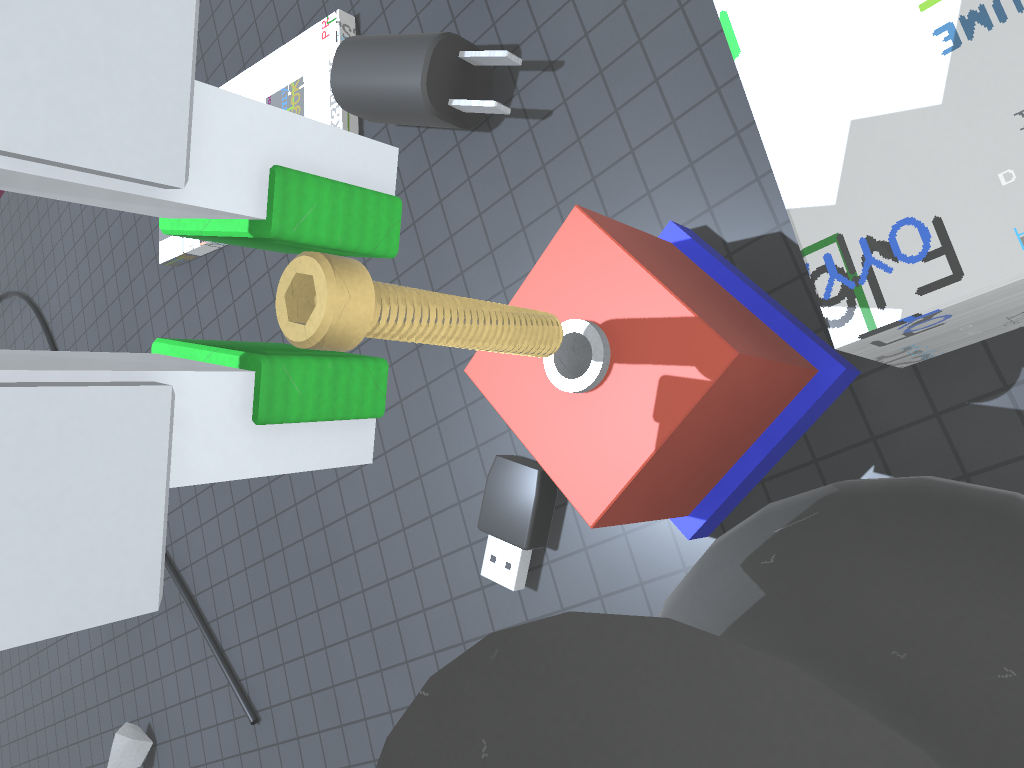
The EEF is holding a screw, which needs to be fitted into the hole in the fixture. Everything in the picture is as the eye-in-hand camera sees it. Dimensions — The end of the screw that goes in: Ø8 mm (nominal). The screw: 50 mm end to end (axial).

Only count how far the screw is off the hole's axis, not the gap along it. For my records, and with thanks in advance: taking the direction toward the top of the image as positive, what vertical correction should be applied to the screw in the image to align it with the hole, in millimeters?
-3 mm

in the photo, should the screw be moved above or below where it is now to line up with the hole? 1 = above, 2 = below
2
